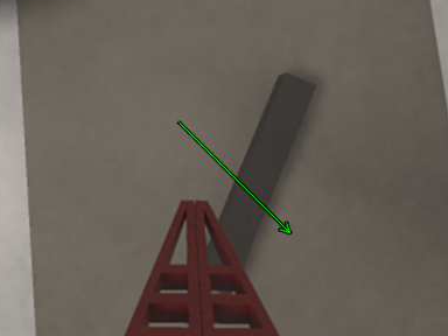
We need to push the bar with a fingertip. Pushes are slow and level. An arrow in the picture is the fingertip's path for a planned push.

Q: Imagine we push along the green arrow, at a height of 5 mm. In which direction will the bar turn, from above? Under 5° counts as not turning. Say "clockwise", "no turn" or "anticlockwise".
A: anticlockwise
